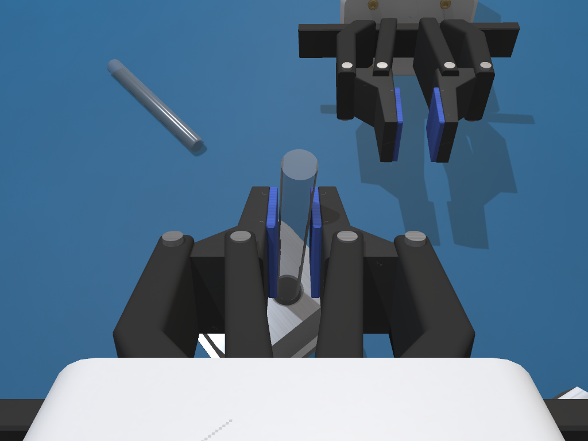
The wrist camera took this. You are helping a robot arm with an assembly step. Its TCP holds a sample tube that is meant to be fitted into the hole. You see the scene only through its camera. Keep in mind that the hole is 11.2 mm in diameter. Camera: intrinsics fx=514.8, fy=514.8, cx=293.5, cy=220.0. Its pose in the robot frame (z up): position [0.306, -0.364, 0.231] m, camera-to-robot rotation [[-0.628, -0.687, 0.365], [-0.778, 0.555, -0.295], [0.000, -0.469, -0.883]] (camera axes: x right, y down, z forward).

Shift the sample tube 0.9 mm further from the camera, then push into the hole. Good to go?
Not yet. Swing the sample tube's tail end 3° to the left, pivoting on its tip. Then make that move, and guide it straight in.

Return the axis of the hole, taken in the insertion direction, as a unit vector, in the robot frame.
[0.00, 0.00, -1.00]

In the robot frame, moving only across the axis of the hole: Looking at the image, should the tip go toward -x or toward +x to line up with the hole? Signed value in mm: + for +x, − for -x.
0.9

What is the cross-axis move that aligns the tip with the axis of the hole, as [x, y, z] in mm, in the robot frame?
[0.9, -0.3, 0.0]
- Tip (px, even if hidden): [287, 290]
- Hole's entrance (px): [286, 290]
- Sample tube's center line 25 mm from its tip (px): [290, 262]
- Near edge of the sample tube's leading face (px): [287, 300]
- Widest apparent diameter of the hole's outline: 30 px
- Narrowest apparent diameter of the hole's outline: 28 px
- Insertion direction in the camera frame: [0.00, 0.47, 0.88]
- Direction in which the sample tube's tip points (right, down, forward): [-0.05, 0.48, 0.88]
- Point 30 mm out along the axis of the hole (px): [285, 257]
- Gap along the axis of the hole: 2.9 mm
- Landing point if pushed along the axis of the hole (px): [287, 292]
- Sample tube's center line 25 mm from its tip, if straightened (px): [286, 263]
